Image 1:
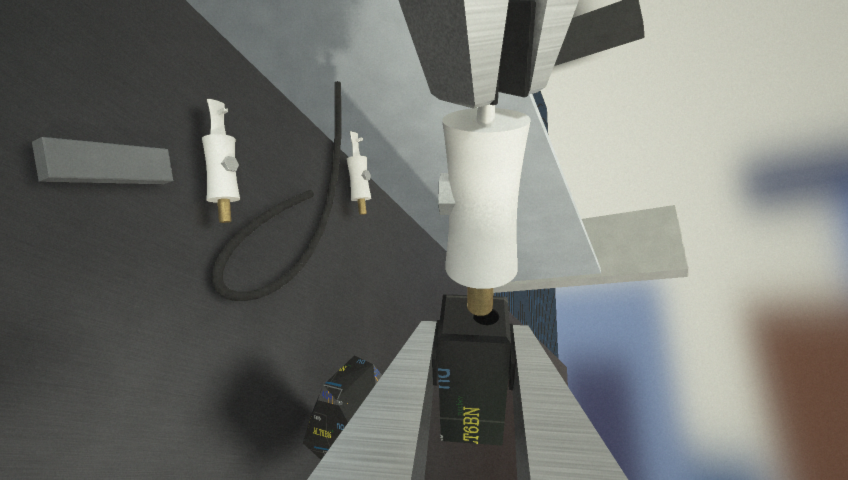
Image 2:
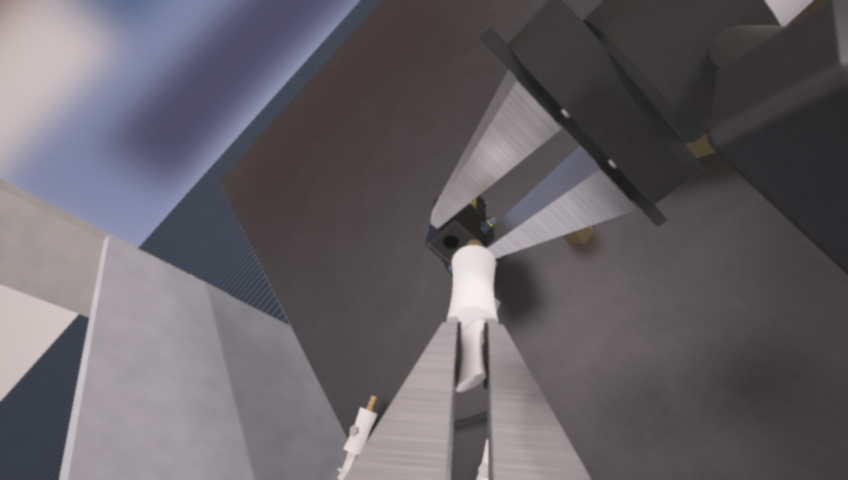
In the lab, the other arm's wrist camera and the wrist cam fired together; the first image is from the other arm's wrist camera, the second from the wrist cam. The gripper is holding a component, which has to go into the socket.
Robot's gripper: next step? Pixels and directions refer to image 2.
Shift the component 12.1 mm to the left and 10.0 mm further from the camera. Then slide it straight in.
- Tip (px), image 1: (479, 307)
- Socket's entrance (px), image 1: (485, 316)
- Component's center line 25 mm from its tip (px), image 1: (482, 237)
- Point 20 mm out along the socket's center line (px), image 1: (487, 270)
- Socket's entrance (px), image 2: (451, 242)
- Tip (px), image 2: (474, 245)
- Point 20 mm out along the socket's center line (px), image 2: (448, 263)
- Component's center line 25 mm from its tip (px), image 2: (473, 275)
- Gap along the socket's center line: 17.1 mm
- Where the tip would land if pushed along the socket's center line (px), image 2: (474, 228)
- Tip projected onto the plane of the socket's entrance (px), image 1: (478, 348)
